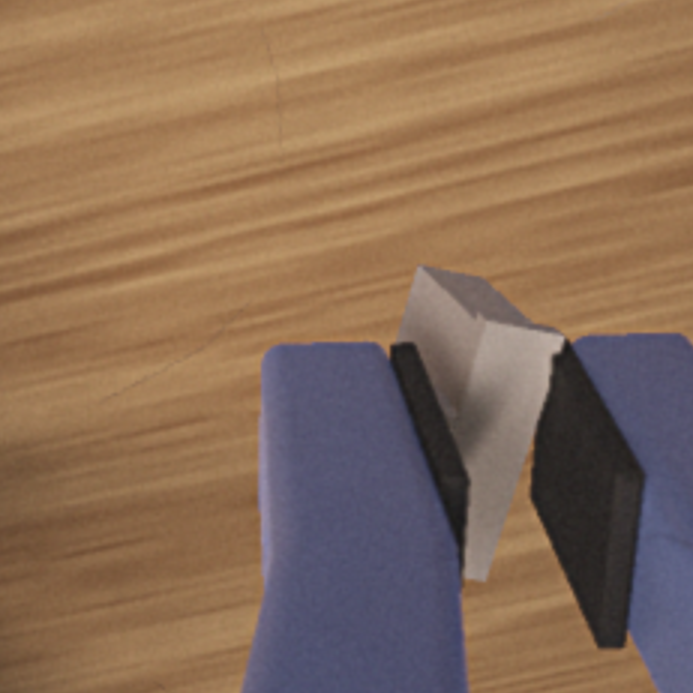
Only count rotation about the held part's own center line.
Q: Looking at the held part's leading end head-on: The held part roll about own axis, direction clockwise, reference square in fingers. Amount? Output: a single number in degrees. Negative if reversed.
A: -15
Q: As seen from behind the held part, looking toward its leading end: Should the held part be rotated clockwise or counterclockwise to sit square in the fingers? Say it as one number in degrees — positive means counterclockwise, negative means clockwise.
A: 15
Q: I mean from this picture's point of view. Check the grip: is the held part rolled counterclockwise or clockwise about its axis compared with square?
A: clockwise
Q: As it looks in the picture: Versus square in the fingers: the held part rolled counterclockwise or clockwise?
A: clockwise
